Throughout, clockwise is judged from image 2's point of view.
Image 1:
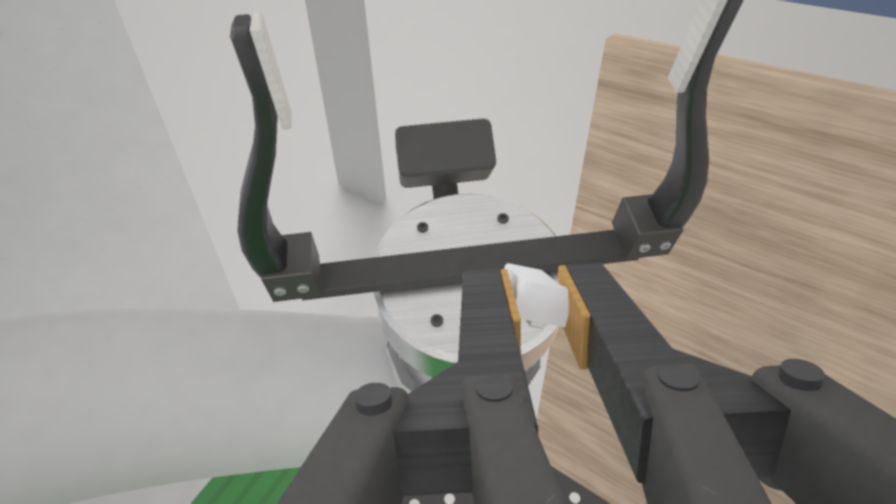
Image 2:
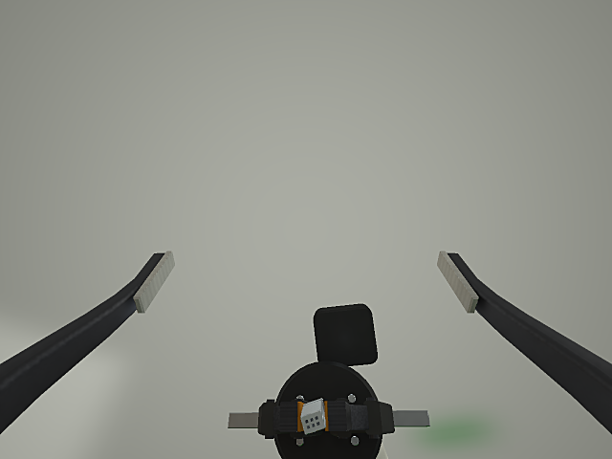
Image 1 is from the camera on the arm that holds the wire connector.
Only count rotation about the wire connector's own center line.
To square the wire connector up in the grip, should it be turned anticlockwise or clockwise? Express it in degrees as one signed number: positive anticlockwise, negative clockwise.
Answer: -15.7
